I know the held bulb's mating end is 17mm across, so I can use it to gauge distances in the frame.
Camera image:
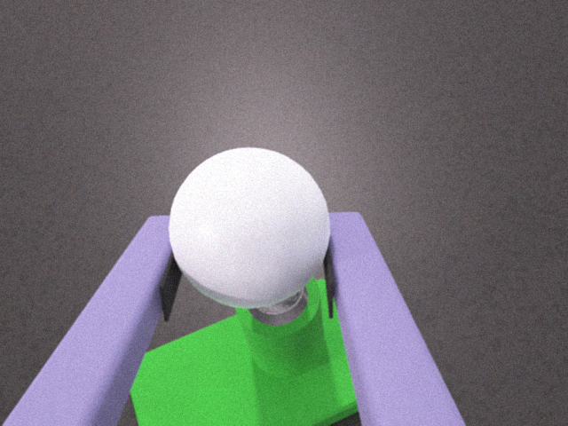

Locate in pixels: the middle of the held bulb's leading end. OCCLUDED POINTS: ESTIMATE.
[276, 288]
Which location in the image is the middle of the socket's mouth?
[277, 297]
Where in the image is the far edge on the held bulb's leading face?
[270, 265]
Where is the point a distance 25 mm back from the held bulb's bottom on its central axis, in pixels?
[260, 252]
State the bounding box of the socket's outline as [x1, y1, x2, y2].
[246, 270, 308, 325]
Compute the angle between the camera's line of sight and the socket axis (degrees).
30
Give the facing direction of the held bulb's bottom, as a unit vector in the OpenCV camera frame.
[0.14, 0.48, 0.87]
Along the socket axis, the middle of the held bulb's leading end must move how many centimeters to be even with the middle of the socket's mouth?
0.24 cm
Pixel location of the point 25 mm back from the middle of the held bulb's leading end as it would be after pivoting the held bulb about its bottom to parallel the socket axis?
[265, 239]
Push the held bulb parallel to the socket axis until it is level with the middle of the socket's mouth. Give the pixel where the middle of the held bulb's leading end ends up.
[277, 292]
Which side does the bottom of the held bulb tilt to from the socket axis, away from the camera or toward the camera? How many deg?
8 deg away
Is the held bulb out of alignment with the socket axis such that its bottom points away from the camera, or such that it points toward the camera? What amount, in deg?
8 deg away
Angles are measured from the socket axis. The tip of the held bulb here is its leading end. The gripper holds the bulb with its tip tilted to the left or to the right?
The tip is tilted to the right.
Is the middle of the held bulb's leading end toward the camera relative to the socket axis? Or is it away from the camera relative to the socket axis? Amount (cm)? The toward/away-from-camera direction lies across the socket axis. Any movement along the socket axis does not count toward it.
0.16 cm away
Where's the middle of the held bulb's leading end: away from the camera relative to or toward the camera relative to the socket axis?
Away
